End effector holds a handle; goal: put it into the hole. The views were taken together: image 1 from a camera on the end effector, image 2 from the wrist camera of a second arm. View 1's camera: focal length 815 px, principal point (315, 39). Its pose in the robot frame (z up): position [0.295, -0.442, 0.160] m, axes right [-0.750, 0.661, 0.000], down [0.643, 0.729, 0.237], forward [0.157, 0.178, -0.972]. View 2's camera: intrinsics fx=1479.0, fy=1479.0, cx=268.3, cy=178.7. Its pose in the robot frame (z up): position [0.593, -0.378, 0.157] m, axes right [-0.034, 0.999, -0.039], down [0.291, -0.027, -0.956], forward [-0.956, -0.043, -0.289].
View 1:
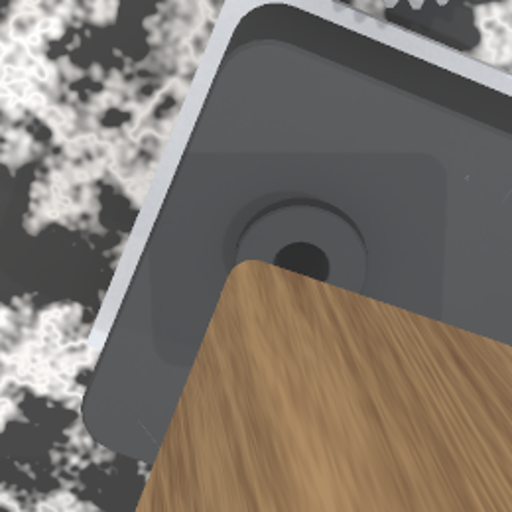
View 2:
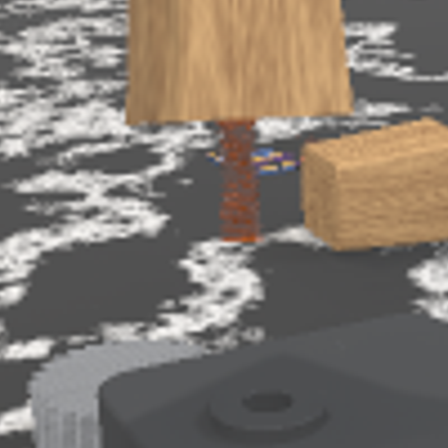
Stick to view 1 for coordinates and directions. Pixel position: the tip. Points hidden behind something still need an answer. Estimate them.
(294, 360)
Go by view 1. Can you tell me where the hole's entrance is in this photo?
(300, 268)
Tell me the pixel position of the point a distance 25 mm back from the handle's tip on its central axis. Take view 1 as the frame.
(334, 473)
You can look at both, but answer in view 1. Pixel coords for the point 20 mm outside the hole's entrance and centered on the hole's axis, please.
(298, 340)
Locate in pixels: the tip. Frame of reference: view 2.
(242, 240)
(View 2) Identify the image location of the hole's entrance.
(267, 401)
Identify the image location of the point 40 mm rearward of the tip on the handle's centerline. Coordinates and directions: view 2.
(232, 20)
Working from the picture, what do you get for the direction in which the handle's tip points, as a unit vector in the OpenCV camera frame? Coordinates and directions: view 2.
[0.05, 1.00, 0.03]
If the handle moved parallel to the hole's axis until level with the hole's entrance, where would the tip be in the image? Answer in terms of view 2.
(249, 395)
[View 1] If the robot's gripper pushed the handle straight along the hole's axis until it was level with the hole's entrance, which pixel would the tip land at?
(299, 244)
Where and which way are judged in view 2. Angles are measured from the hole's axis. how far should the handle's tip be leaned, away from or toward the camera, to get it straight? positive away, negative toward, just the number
+15°
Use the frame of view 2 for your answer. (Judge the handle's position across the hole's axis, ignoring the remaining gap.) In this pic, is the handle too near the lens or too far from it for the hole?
Too far
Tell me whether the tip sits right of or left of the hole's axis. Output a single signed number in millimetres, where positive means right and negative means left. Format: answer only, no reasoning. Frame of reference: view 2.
-3
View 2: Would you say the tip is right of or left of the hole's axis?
Left
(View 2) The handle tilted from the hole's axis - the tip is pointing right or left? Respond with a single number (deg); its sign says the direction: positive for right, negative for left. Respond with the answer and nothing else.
0
